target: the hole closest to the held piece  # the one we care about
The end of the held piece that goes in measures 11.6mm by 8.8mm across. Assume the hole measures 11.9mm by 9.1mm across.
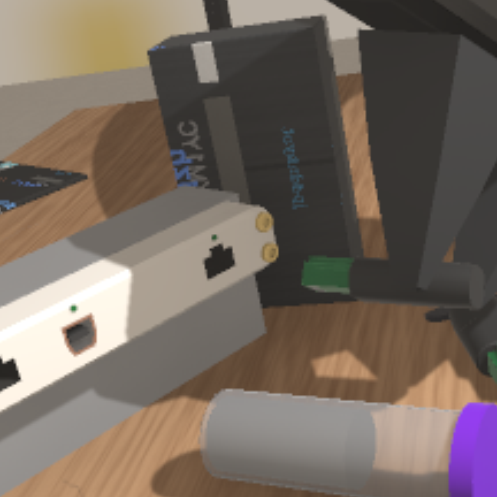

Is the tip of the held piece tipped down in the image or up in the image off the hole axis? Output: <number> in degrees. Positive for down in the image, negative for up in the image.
+8
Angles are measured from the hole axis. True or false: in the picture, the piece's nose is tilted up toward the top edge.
False
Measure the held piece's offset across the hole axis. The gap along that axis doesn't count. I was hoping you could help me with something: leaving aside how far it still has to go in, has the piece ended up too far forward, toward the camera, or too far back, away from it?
back
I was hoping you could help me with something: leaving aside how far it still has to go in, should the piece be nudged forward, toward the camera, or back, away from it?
forward
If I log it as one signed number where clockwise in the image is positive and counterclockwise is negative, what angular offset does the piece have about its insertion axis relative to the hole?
35°
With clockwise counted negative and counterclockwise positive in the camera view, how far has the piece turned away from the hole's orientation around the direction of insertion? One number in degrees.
-35°
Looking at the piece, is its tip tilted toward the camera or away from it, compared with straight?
toward
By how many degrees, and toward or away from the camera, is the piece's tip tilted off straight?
19 degrees, toward the camera.
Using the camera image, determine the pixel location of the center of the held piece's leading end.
(310, 276)
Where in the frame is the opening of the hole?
(219, 262)
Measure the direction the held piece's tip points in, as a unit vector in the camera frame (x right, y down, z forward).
[-0.92, -0.05, 0.39]
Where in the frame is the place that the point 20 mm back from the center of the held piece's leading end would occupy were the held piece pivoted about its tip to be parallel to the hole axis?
(363, 288)
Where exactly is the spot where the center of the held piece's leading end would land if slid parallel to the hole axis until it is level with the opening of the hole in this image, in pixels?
(229, 259)
